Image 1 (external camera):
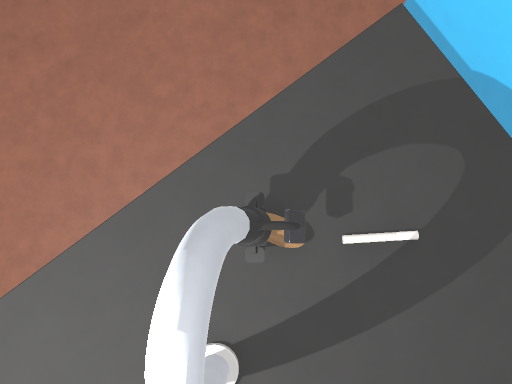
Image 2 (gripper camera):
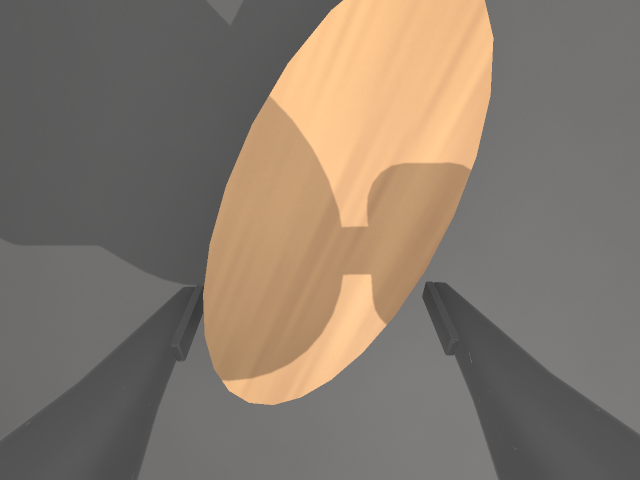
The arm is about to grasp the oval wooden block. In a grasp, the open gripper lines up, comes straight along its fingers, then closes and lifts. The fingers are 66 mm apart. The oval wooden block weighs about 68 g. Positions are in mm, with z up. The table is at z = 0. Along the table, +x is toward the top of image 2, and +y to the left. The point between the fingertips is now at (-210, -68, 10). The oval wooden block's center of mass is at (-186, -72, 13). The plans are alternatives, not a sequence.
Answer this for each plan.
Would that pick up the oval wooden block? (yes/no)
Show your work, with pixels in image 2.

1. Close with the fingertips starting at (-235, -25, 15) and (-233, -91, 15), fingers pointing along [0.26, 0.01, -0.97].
Open fingertips: (177, 371) and (389, 363)
Their height above the table: 15 mm
Way in: clear.
The fingers overlap it by 11 mm from their tips.
They meet a corner or a slope.
That's too steep for friction to hold.
Answer: no

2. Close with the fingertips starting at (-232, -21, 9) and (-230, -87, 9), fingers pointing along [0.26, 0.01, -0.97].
Open fingertips: (173, 349) and (373, 342)
Their height above the table: 9 mm
Way in: clear.
The fingers overlap it by 18 mm from their tips.
They meet a corner or a slope.
That's too steep for friction to hold.
Answer: no

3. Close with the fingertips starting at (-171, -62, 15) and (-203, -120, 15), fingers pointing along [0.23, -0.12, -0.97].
Open fingertips: (291, 161) and (496, 274)
Their height above the table: 15 mm
Way in: a finger hits the oval wooden block at (275, 185).
Answer: no

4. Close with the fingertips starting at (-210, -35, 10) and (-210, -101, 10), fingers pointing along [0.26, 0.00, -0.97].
Open fingertips: (206, 292) and (423, 288)
Their height above the table: 10 mm
Way in: clear.
The fingers overlap it by 16 mm from their tips.
Width at the pads: 49 mm
Once gripped, the pads press on it about 15° from head-on.
Weight: about 68 g
Center of mass: (328, 216)
The pads can hold that.
Answer: yes

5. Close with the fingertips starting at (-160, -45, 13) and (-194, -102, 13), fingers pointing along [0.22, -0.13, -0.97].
Open fingertips: (218, 115) and (434, 243)
Their height above the table: 13 mm
Way in: clear.
The fingers overlap it by 14 mm from their tips.
Width at the pads: 51 mm
Once gripped, the pads press on it head-on.
Weight: about 68 g
Center of mass: (328, 216)
The pads can hold that.
Answer: yes

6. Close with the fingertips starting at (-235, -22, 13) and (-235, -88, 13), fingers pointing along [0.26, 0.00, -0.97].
Open fingertips: (169, 368) and (376, 363)
Their height above the table: 13 mm
Way in: clear.
The fingers overlap it by 12 mm from their tips.
They meet a corner or a slope.
That's too steep for friction to hold.
Answer: no
